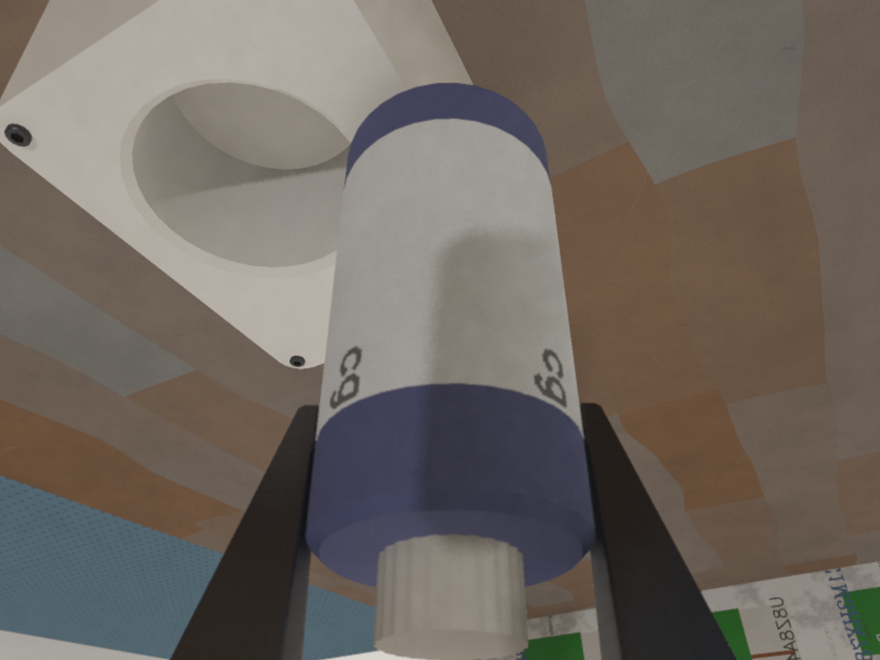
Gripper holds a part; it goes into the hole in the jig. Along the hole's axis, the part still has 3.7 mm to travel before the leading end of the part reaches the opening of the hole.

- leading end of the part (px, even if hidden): [447, 169]
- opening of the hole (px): [253, 194]
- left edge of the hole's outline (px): [133, 183]
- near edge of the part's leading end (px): [463, 87]
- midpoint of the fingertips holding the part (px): [448, 410]
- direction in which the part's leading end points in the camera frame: [0.00, -0.86, 0.52]
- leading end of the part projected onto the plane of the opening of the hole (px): [446, 157]
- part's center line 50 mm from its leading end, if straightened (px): [460, 365]
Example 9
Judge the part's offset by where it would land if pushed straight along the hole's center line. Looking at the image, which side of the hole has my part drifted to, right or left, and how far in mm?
Right, 41.2 mm
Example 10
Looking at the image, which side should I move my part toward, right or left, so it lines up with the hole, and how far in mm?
Left, 41.2 mm
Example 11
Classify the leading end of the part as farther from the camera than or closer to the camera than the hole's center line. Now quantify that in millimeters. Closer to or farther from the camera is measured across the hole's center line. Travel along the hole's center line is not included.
closer, 15.0 mm
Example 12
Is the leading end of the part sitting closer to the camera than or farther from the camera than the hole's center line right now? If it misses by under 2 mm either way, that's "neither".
closer
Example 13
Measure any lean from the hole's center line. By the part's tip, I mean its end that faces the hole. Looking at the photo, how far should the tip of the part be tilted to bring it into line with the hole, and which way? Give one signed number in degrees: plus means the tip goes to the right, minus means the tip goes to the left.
-2°
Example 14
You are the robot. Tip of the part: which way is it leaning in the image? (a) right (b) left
a
